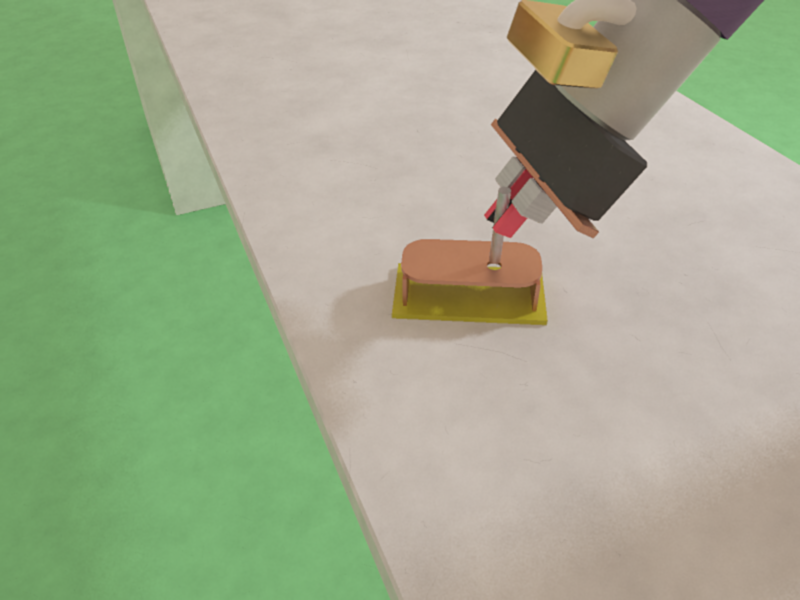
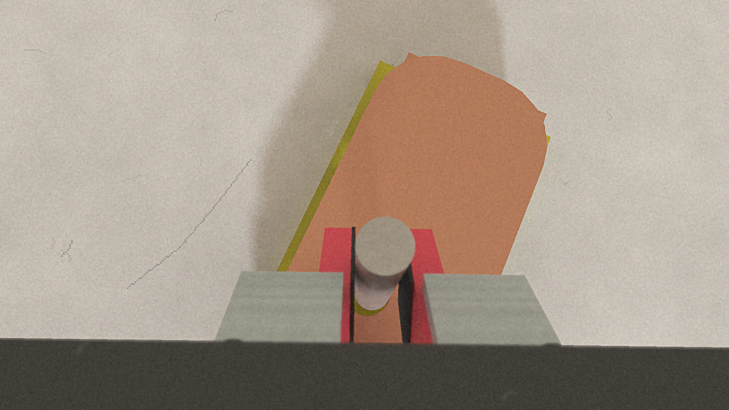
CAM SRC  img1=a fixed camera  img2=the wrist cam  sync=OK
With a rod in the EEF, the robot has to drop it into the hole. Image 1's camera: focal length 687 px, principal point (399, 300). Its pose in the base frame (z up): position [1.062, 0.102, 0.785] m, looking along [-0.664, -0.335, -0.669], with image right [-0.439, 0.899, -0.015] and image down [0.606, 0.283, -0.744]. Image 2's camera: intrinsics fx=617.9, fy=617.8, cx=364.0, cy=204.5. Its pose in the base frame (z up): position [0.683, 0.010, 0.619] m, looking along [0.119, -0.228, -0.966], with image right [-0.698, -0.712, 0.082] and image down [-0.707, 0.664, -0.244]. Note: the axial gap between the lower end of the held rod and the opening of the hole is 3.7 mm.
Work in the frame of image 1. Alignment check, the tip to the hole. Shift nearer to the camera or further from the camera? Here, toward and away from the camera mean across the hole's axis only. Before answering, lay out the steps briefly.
Tip at (494, 260), hole at (494, 264)
Gap along the axis ≈ 3.7 mm
Pushed straight in, it lands at (494, 264)
Its miss has a component of 0.7 px further from the camera
Scale that way ≈ 0.86 px/mm
Offset = 0.7 / 0.86 = 0.8 mm
=> nearer

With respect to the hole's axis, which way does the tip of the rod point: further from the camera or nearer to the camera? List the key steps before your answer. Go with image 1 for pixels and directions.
Tip at (494, 260)
50 mm back along its center line: (502, 204)
If it were straight, that would be at (500, 202)
The difference has a component of 2.3 px nearer to the camera
At about 0.83 px/mm, that's 2.3 / 0.83 = 2.8 mm
Its upper end leans asin(2.8 / 50) = 3° that way, so its tip points further from the camera
=> further
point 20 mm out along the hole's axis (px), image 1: (496, 243)
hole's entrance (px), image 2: (367, 292)
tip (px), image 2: (372, 292)
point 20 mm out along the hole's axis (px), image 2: (375, 282)
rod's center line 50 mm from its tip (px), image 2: (381, 259)
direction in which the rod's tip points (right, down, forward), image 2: [-0.02, 0.24, 0.97]
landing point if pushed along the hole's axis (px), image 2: (370, 293)

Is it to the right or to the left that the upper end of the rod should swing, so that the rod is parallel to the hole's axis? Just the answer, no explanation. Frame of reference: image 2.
right

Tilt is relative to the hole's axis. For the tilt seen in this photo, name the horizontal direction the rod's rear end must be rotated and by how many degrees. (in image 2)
Right, 4°
